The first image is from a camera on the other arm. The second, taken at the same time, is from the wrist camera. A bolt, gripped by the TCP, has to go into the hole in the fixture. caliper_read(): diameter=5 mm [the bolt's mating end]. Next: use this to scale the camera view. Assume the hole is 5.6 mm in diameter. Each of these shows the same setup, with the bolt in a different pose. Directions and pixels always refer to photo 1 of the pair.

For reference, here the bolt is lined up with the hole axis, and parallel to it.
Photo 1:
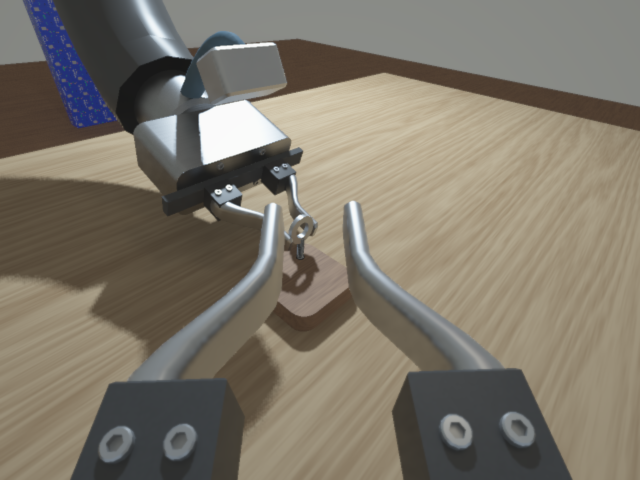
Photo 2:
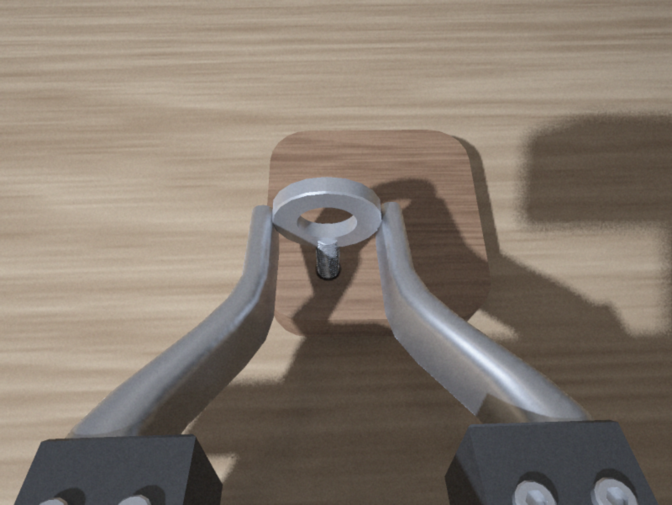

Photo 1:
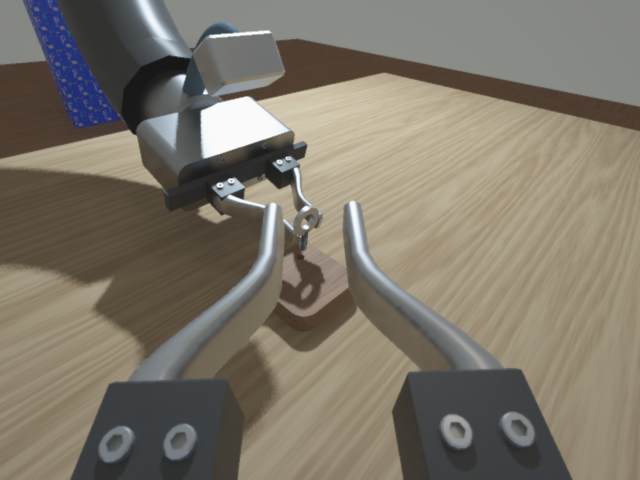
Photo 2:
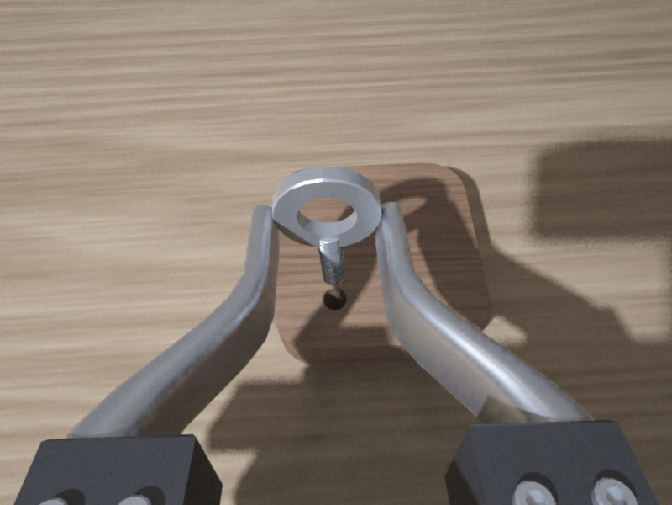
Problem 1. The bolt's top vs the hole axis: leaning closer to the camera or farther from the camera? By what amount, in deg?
2° closer
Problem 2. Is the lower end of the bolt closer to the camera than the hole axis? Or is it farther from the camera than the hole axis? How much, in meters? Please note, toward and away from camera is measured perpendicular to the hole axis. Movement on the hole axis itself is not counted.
0.0012 m closer

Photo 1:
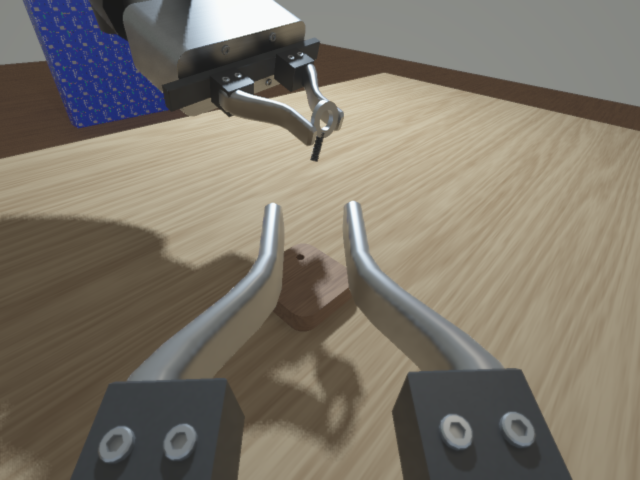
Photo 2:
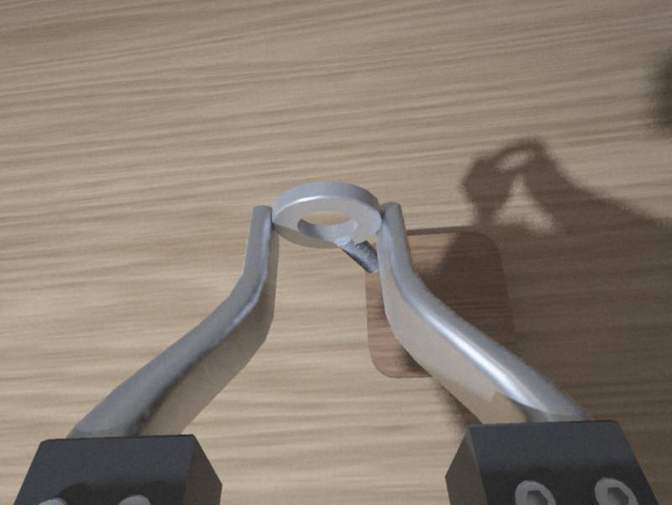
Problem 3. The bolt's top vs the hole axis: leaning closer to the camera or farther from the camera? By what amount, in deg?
14° farther
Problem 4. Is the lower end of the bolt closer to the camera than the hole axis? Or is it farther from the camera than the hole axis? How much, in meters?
0.0069 m farther
